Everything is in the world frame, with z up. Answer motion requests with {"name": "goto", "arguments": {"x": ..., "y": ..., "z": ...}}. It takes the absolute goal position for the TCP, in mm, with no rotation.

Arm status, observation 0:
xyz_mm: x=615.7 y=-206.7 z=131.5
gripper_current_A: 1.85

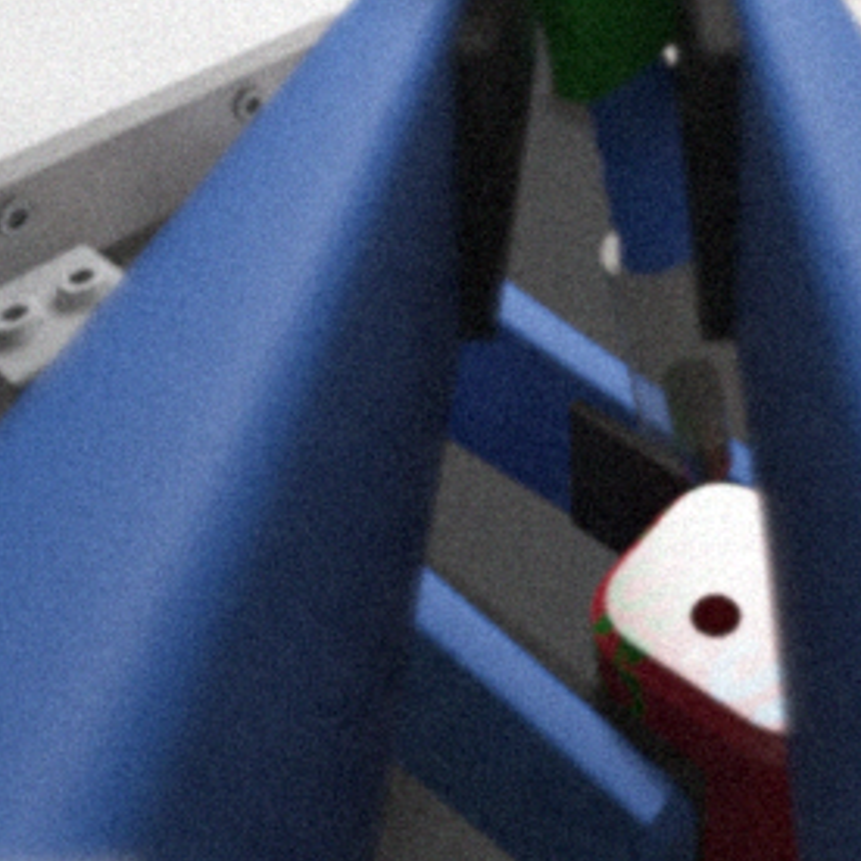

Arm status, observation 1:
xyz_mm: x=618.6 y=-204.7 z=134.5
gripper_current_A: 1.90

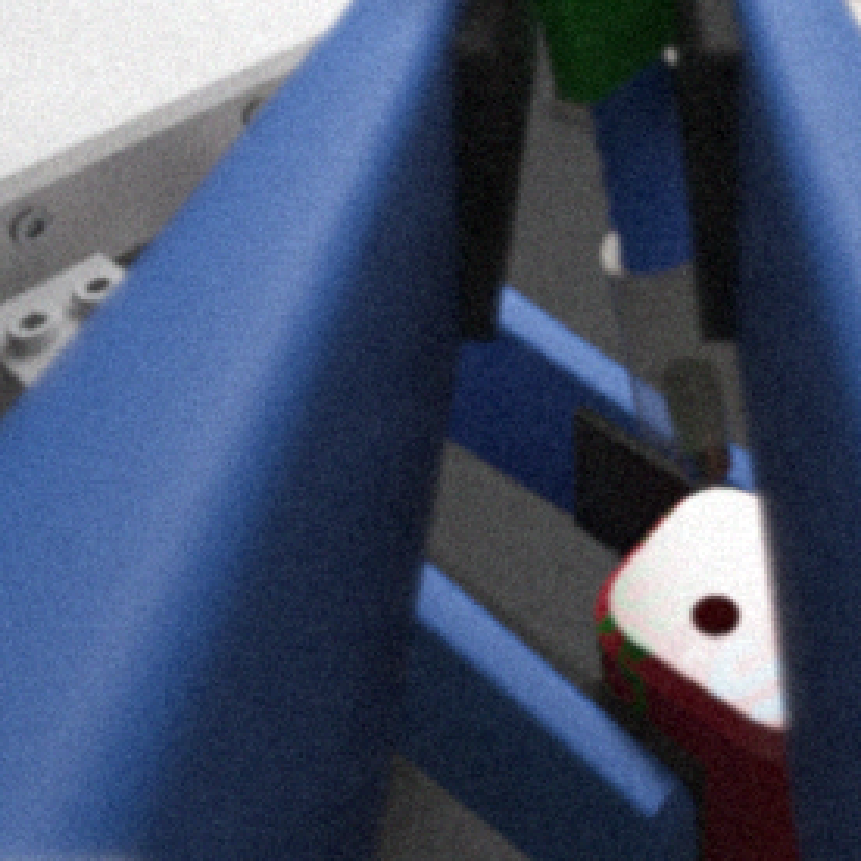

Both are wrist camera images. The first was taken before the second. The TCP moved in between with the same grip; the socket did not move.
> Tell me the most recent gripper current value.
1.90 A
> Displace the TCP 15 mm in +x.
{"name": "goto", "arguments": {"x": 633.6, "y": -204.7, "z": 134.5}}
